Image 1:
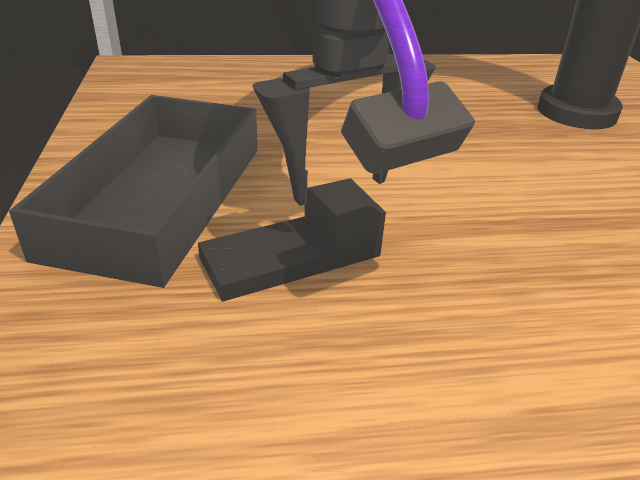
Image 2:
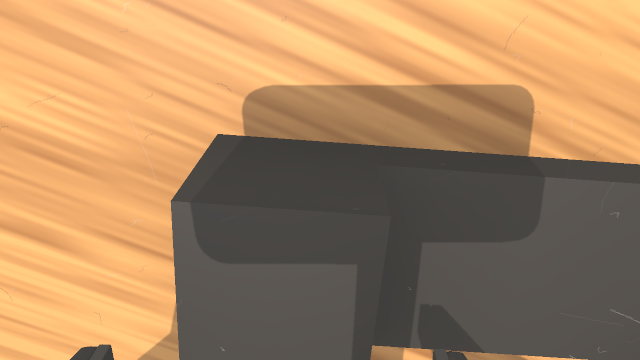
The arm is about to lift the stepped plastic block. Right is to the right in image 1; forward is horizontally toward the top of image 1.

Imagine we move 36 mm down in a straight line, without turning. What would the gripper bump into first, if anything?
The stepped plastic block
